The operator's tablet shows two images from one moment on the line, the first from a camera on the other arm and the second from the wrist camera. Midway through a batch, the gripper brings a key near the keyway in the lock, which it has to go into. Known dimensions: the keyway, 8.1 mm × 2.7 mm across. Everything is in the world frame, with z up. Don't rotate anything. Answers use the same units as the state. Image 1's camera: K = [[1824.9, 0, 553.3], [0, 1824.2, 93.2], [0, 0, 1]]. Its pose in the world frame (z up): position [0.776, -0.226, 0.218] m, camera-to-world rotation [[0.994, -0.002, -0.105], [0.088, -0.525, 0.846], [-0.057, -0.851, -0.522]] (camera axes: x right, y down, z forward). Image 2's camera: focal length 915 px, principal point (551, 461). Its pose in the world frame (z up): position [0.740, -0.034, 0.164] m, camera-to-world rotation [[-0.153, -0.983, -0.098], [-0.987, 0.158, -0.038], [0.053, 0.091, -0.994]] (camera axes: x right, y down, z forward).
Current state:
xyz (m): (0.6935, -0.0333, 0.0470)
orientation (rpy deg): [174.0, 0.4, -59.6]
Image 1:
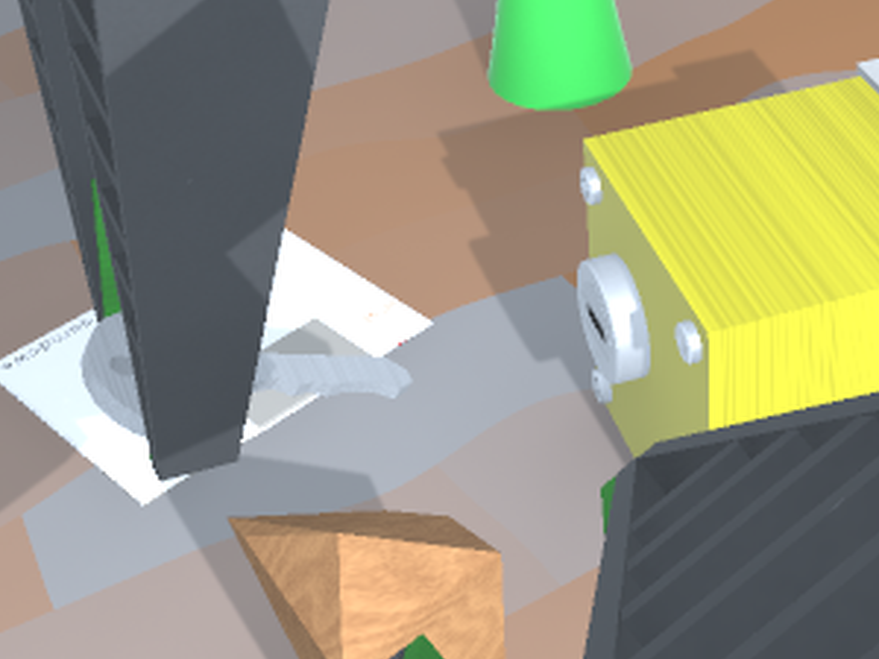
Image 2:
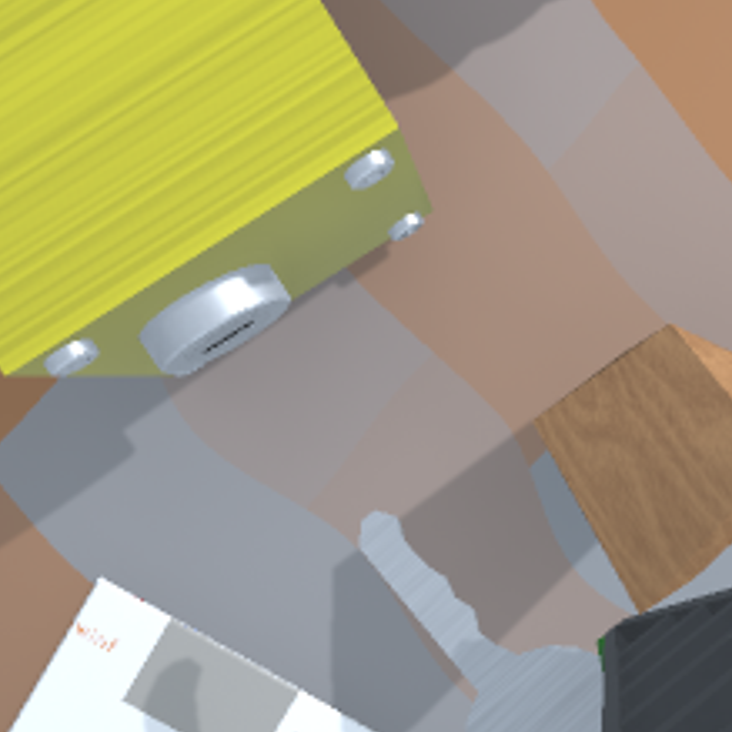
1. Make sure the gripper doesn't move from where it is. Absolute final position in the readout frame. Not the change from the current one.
(0.6935, -0.0333, 0.0470)
